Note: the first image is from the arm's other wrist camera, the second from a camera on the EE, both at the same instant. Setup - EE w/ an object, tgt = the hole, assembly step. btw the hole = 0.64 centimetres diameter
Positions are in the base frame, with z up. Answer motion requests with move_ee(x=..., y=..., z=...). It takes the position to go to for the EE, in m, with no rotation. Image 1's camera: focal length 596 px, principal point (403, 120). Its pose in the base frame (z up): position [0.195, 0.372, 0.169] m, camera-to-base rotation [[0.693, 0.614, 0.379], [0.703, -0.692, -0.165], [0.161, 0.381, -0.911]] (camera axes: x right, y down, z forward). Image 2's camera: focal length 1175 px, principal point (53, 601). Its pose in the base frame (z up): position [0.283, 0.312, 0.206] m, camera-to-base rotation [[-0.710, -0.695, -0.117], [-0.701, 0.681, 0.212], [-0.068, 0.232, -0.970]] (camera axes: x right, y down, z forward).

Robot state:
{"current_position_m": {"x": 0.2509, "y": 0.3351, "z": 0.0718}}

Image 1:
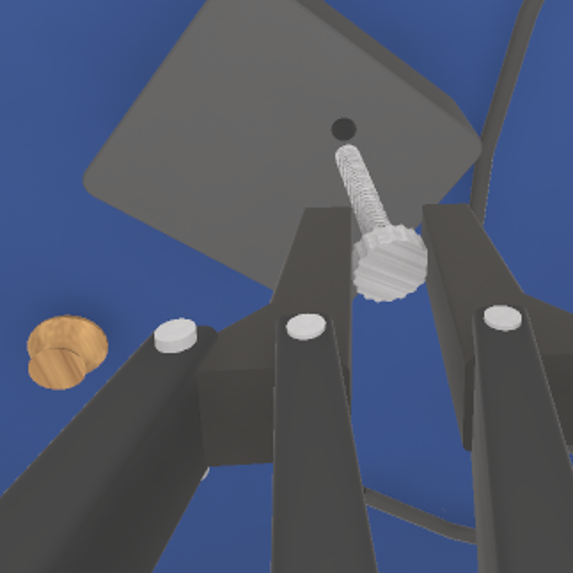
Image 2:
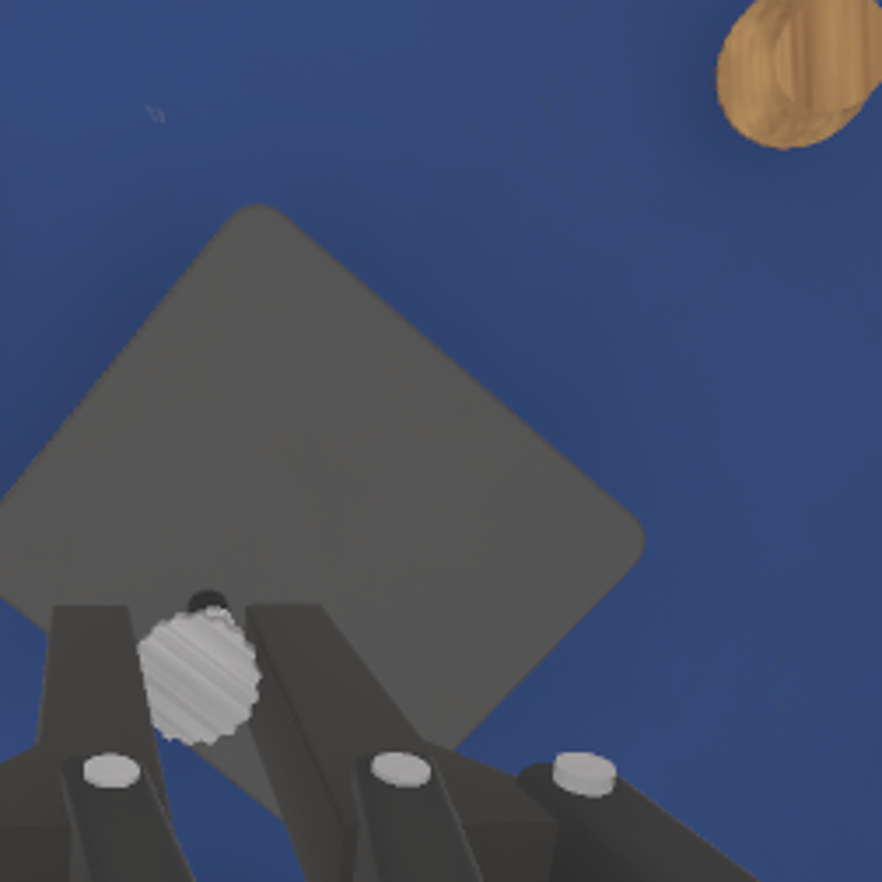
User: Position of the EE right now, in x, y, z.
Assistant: {"x": 0.2509, "y": 0.3351, "z": 0.0718}
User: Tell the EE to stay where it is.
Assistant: move_ee(x=0.2509, y=0.3351, z=0.0718)
